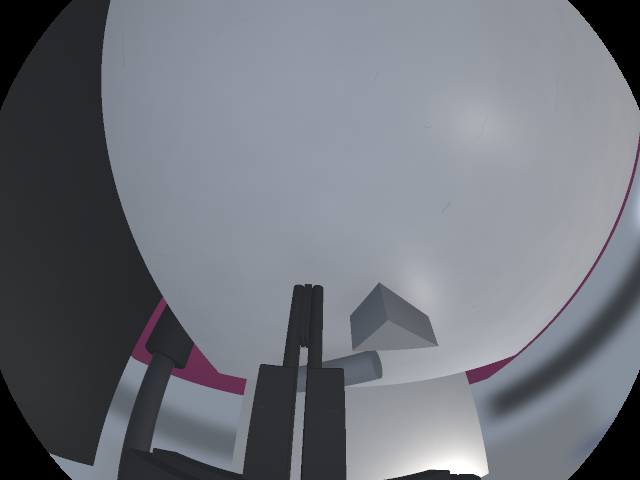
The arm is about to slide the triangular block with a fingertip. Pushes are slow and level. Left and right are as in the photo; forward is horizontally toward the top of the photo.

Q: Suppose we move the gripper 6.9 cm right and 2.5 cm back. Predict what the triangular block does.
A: It slides, and turns clockwise by about 30° (seen from above).

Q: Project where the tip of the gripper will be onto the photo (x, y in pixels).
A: (394, 310)

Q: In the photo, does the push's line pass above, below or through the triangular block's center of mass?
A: Above it

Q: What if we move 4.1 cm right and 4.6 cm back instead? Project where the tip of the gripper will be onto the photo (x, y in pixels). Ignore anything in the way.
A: (358, 325)
